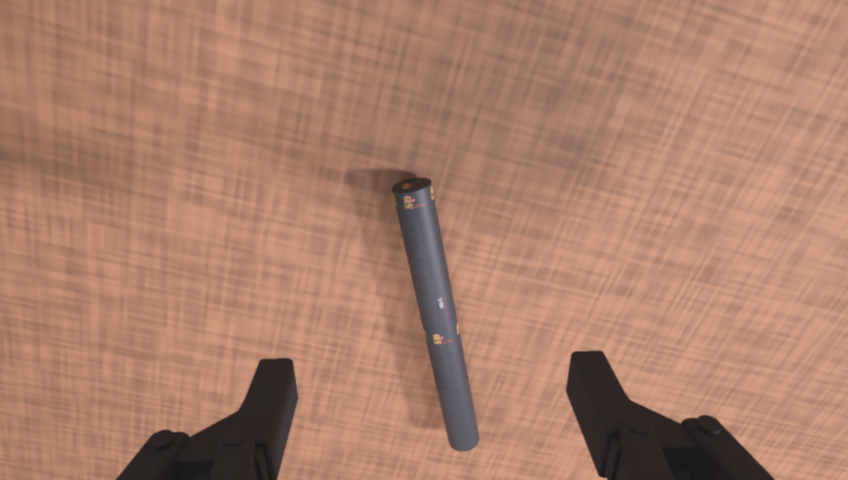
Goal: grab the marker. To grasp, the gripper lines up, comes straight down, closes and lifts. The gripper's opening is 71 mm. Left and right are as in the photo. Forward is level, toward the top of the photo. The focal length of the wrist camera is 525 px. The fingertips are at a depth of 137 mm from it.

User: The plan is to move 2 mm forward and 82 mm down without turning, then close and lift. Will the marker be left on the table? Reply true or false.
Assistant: true

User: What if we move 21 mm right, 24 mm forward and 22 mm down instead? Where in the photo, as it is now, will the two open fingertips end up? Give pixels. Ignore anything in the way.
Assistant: (379, 257) and (631, 252)

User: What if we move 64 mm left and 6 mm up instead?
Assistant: (30, 401) and (320, 393)

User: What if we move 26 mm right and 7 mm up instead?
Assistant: (397, 394) and (678, 387)

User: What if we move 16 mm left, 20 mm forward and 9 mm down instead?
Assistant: (232, 295) and (508, 289)
